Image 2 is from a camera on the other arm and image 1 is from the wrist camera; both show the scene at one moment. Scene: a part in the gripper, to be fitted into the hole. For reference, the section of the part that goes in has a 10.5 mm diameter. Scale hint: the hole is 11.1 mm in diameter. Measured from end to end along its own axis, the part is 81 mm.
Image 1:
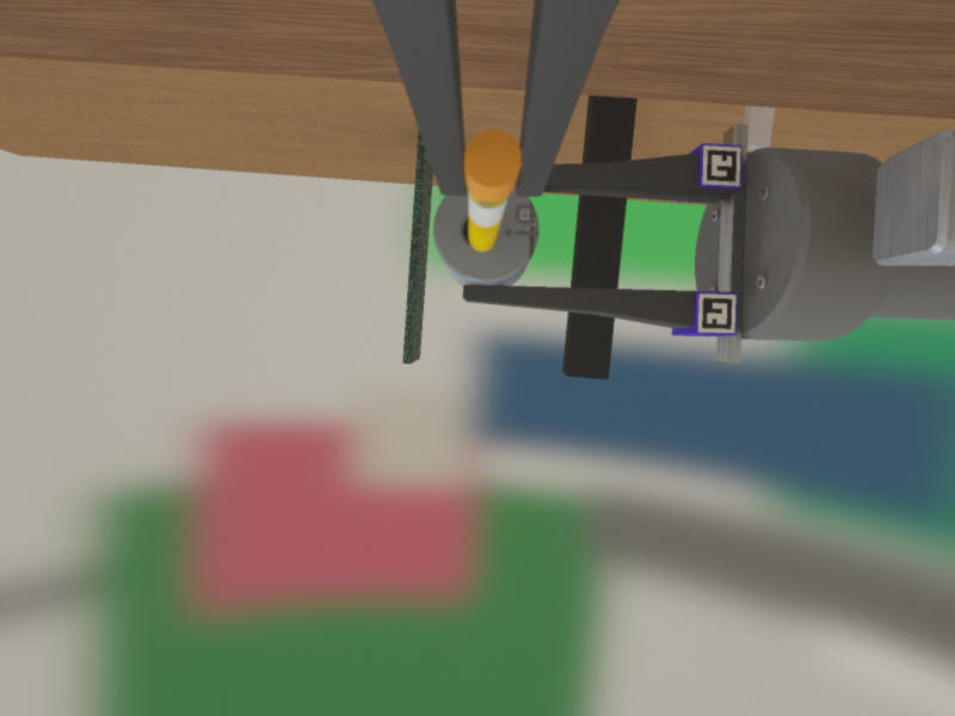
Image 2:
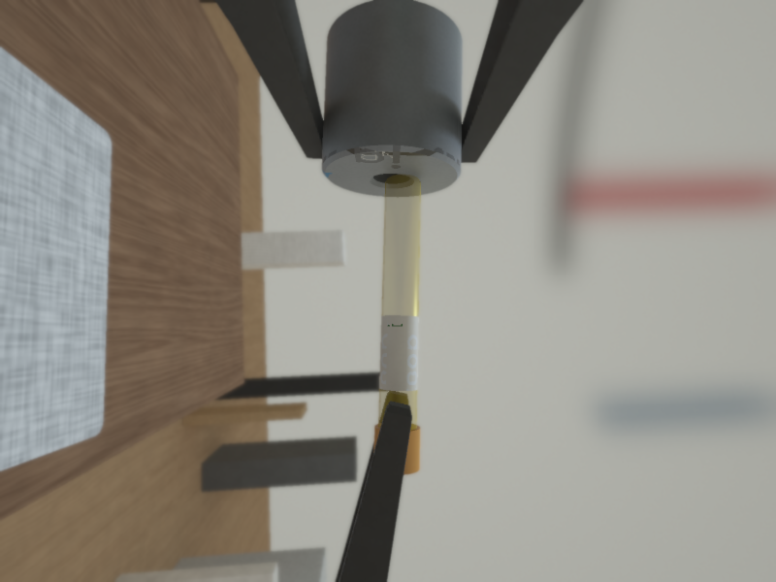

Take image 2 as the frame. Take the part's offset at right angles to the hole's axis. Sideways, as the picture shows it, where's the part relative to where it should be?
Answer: Too far right
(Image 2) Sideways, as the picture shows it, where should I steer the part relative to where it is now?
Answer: Further left
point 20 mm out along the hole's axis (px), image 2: (389, 247)
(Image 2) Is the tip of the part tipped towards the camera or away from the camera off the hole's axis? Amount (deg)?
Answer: 2° away
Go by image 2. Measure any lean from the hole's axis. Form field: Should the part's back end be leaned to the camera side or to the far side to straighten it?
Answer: The back end should be leaned 2° to the far side.
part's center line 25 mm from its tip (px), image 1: (484, 221)
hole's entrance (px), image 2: (391, 181)
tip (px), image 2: (403, 180)
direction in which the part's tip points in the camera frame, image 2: [0.03, -0.99, 0.12]
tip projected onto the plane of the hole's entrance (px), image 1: (482, 238)
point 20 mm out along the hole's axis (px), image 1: (475, 215)
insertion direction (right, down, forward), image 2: [0.03, -1.00, 0.08]
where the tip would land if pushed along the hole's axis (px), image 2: (403, 179)
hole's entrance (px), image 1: (477, 229)
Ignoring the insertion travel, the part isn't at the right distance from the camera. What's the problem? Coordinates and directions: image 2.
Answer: It's too close to the camera.
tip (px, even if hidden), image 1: (482, 238)
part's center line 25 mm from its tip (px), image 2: (401, 264)
